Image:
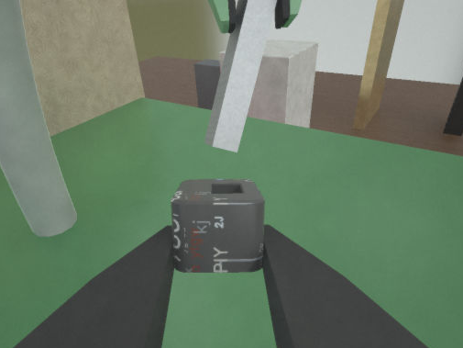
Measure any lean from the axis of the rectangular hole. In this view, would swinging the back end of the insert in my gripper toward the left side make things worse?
No
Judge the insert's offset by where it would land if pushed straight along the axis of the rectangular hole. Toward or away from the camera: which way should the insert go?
Toward the camera
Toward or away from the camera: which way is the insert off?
Away from the camera
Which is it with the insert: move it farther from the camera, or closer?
Move it closer to the camera, 5 mm.
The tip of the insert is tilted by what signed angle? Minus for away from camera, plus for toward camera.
+3°
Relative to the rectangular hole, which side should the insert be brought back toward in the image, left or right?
Right
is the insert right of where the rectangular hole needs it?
no
